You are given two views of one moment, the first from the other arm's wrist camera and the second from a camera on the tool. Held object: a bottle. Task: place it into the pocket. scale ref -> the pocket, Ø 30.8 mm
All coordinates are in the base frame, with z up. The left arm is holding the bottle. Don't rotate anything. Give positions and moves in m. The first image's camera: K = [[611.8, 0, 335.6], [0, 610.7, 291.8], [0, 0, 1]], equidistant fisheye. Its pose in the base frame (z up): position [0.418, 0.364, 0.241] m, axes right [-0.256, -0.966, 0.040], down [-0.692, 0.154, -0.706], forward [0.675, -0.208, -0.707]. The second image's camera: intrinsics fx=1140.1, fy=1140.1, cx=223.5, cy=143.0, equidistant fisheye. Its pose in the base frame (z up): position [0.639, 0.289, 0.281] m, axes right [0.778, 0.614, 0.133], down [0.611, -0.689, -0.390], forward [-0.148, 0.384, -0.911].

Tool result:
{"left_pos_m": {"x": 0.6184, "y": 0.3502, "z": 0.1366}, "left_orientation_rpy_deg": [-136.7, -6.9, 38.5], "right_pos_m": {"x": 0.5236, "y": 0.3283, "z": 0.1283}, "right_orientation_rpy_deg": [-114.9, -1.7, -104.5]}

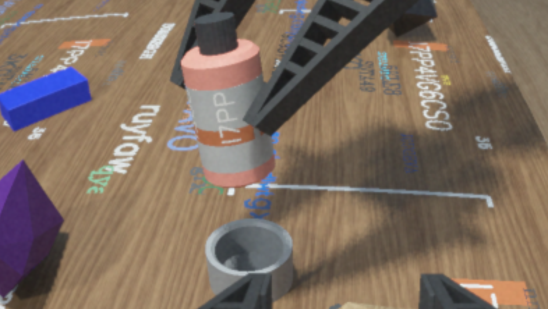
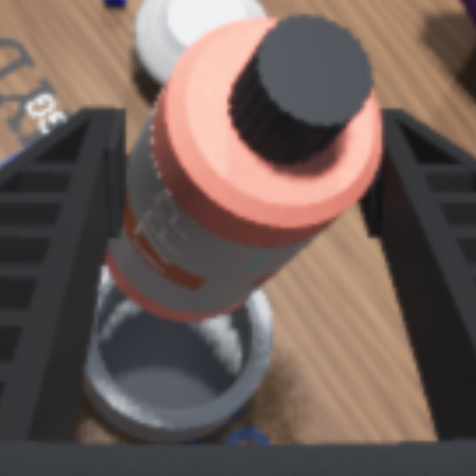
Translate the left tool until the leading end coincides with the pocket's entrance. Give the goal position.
{"x": 0.6236, "y": 0.3485, "z": 0.0942}
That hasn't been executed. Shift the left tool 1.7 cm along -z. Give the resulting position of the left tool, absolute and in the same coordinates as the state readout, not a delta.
{"x": 0.6184, "y": 0.3502, "z": 0.1196}
